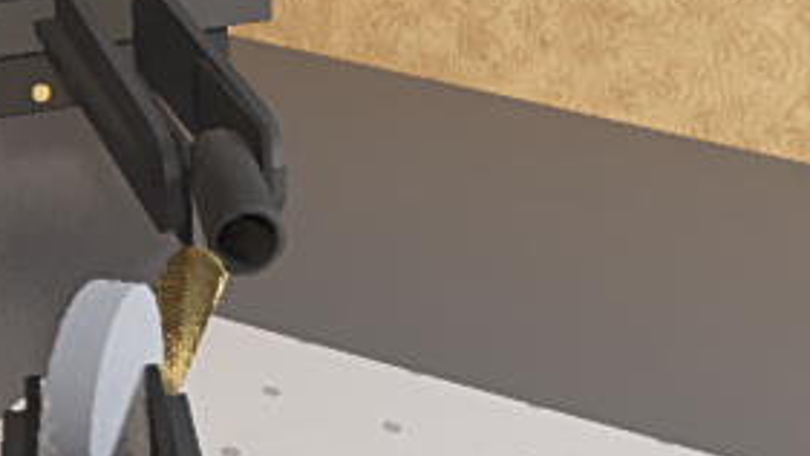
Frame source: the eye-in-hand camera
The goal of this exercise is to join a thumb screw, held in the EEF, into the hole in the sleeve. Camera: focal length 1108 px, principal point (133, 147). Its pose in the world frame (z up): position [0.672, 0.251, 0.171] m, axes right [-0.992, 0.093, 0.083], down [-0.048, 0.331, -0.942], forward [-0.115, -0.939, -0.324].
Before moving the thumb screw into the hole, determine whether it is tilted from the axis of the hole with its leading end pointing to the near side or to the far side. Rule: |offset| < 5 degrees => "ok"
far side
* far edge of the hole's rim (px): (255, 268)
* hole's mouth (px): (247, 242)
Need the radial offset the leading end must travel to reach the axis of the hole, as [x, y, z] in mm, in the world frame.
[-8.0, 0.4, 4.5]
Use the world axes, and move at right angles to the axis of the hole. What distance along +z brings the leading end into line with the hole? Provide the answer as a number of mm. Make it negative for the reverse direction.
4.5
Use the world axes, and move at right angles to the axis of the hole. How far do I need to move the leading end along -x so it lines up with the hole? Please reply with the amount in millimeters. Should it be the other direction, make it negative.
8.0
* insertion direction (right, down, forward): [-0.09, -0.41, 0.91]
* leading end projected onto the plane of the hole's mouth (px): (194, 265)
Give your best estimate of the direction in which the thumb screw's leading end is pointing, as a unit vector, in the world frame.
[-0.36, -0.93, 0.09]
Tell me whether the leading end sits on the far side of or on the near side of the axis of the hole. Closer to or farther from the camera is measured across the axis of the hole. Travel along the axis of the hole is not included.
far side
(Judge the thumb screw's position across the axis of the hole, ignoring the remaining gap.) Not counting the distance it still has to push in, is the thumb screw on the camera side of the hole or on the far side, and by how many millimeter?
On the far side, 1.2 mm.
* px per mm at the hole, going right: 6.2
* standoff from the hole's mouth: 2.3 mm
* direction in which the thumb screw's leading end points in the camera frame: [0.28, -0.37, 0.88]
